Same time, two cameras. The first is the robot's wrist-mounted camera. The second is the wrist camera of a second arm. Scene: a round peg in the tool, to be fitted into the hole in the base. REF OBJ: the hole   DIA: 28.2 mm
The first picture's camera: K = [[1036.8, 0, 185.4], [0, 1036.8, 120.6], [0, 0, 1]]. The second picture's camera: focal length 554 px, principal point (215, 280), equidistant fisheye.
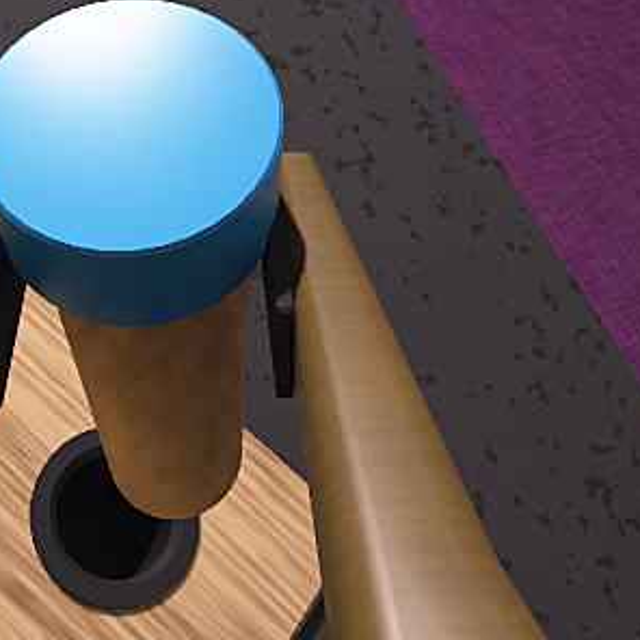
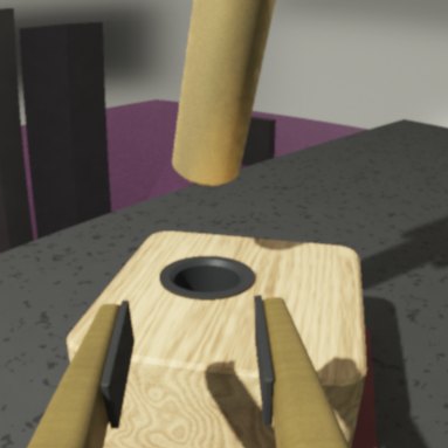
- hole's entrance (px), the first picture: (117, 513)
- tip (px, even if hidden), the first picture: (175, 452)
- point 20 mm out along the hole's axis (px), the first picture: (140, 491)
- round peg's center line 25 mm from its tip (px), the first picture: (169, 410)
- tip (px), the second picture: (205, 169)
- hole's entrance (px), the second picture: (207, 274)
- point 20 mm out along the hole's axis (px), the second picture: (207, 230)
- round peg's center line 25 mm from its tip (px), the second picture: (214, 113)
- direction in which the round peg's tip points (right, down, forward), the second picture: [-0.15, 0.70, 0.70]
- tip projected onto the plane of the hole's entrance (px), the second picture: (205, 275)
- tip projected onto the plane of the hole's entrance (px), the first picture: (116, 509)
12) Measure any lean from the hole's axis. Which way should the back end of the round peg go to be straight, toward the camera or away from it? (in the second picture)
Away from the camera, by 19°.
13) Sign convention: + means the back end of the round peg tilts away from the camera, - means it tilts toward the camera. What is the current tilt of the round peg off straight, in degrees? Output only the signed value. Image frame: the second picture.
-19
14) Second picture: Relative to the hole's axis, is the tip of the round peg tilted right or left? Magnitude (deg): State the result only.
8° left
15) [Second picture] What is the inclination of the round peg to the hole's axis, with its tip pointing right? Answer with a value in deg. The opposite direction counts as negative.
-8
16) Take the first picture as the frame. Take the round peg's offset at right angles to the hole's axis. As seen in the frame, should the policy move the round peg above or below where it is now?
Below
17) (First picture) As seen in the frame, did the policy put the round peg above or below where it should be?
Above
